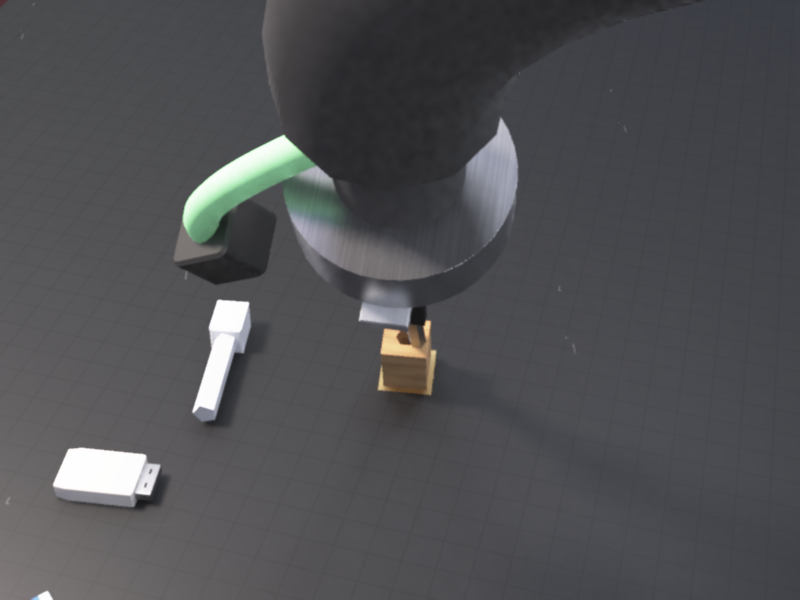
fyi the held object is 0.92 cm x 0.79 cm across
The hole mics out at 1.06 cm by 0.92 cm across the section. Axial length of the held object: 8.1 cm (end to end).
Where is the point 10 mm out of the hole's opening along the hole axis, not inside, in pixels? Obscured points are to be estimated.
(405, 327)
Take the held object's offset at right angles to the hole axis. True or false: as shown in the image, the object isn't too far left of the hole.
True
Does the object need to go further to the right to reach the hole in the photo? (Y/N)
N
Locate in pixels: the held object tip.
(417, 340)
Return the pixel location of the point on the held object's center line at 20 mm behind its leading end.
(415, 330)
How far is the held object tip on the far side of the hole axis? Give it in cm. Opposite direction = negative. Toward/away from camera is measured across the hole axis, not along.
-0.29
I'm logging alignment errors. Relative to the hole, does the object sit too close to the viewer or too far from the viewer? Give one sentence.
It sits too close to the viewer.
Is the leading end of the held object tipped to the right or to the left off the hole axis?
Right
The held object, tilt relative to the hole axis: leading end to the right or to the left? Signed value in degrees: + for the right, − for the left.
3
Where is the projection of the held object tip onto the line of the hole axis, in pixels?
(406, 336)
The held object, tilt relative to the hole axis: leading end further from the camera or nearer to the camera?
Further
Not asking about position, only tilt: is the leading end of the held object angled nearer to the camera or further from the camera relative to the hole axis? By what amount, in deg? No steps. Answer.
14 degrees further
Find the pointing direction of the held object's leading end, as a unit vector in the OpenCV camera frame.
[0.06, 0.28, 0.96]
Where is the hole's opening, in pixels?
(406, 337)
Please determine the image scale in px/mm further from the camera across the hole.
1.7
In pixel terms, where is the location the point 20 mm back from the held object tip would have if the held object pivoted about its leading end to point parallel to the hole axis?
(417, 321)
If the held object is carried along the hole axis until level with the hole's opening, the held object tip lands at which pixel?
(417, 341)
